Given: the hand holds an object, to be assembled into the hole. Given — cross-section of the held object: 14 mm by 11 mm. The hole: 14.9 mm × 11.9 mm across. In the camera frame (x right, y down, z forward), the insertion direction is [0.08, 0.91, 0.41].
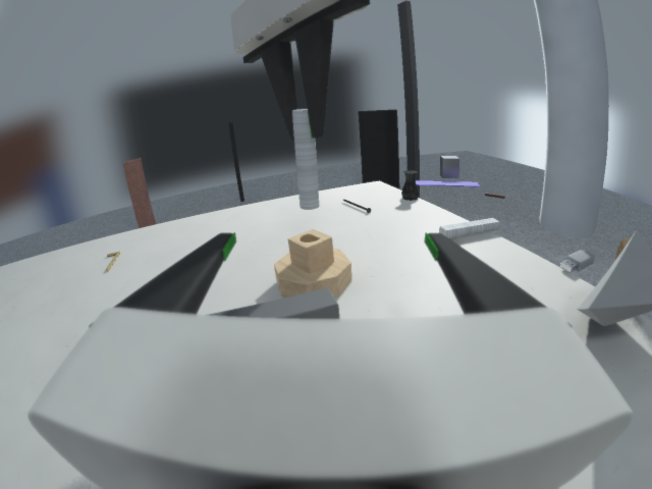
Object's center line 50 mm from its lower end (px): [304, 134]
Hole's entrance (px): [309, 237]
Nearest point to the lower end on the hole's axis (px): [306, 207]
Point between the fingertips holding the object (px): [306, 138]
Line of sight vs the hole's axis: 66.7°
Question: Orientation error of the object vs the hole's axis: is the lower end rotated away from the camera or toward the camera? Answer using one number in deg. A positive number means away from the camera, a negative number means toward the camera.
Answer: 2.8
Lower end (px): [309, 206]
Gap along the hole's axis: 23.0 mm
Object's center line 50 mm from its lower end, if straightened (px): [302, 134]
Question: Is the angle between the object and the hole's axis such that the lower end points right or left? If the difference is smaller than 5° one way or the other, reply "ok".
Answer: ok
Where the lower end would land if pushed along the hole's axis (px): [313, 236]
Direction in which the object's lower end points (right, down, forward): [0.04, 0.89, 0.45]
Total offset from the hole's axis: 3.0 mm
